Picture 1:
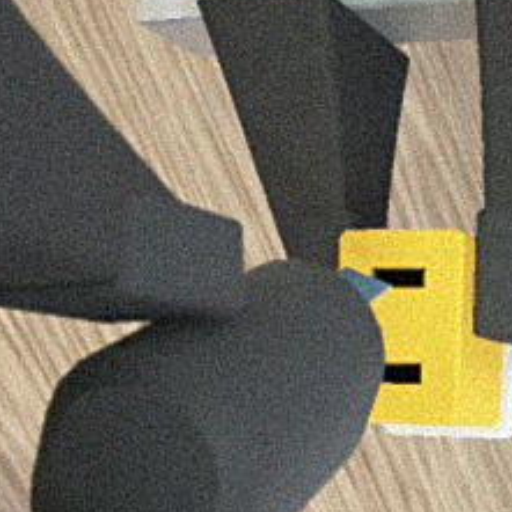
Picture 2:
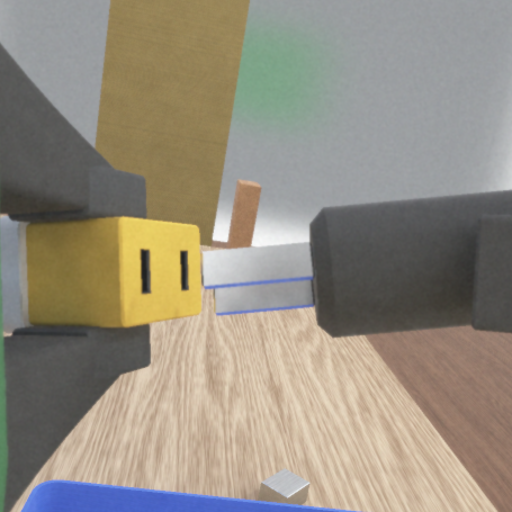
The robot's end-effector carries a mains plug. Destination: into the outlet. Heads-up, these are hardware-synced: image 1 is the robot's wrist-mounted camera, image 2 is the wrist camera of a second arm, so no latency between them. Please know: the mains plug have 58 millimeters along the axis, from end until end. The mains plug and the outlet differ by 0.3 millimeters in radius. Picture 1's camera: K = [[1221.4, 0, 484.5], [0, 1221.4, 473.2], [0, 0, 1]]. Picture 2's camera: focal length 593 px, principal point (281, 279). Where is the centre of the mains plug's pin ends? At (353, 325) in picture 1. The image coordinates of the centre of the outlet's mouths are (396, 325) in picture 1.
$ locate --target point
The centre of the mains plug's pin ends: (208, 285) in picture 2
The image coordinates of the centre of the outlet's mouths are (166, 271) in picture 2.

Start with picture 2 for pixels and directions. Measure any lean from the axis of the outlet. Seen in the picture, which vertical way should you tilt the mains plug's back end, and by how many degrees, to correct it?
Down, 4°
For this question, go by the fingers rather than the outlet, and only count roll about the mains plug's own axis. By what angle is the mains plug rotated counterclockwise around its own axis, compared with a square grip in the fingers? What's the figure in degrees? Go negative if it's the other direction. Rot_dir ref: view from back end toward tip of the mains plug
-27
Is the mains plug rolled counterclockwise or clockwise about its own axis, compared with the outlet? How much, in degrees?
clockwise, 24°
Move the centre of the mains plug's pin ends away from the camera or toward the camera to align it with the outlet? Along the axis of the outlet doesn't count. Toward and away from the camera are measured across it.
toward
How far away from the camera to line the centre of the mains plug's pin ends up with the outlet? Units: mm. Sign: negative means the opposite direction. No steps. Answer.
-0.8
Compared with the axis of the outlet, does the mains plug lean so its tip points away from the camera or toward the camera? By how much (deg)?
toward, 21°
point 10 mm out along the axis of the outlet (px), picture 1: (367, 317)
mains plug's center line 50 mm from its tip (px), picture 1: (172, 467)
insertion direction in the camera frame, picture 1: [0.30, -0.01, 0.95]
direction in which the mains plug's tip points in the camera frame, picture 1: [0.23, -0.37, 0.90]
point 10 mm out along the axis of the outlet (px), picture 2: (215, 269)
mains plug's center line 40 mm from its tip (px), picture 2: (434, 264)
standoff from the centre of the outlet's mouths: 8.1 mm
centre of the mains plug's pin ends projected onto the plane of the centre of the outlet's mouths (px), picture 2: (168, 286)
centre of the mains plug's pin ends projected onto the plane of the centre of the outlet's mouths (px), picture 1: (377, 331)
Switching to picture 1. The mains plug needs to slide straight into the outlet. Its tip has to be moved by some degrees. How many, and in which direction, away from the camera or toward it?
9 degrees, toward the camera.
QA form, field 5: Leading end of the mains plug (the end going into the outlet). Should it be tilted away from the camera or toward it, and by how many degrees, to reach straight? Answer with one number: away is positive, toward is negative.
-9°
